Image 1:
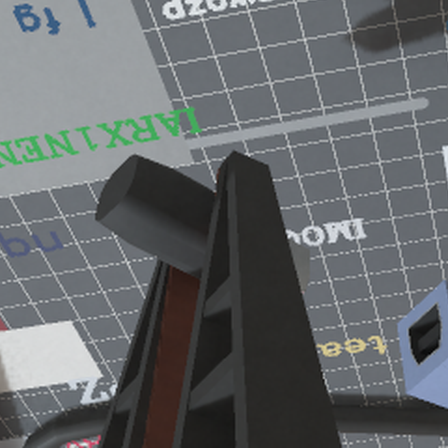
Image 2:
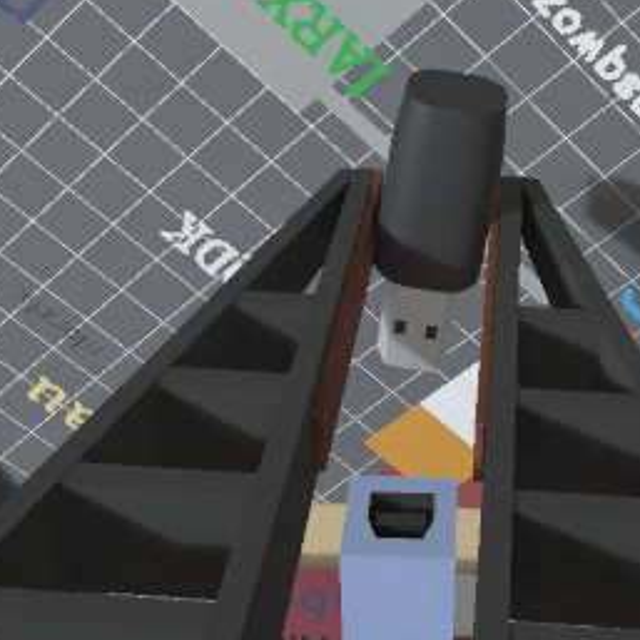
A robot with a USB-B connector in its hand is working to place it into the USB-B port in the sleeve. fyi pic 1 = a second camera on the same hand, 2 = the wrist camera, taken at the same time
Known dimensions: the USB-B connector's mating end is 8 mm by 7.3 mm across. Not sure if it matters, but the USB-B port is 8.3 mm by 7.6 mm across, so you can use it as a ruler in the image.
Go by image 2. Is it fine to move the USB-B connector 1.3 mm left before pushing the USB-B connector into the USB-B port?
Not yet. Tilt the USB-B connector's tail end 8 deg left, pivoting on its tip. Turn it 3 deg counterclockwise, as seen from its tail end. Then make that move, and guide it straight in.
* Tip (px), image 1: (295, 281)
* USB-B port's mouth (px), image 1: (425, 335)
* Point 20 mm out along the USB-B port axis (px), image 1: (326, 298)
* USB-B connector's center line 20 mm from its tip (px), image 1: (192, 227)
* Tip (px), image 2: (411, 349)
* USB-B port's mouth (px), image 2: (400, 515)
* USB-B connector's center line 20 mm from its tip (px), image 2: (437, 203)
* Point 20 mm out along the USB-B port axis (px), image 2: (400, 393)
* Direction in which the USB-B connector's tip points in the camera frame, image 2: [-0.16, 0.87, 0.47]
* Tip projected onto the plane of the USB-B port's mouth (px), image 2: (411, 517)
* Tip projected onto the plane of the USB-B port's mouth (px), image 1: (430, 333)
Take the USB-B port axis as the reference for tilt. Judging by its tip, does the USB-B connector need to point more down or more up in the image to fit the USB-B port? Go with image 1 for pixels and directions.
up
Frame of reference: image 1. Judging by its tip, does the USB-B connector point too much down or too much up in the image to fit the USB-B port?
down
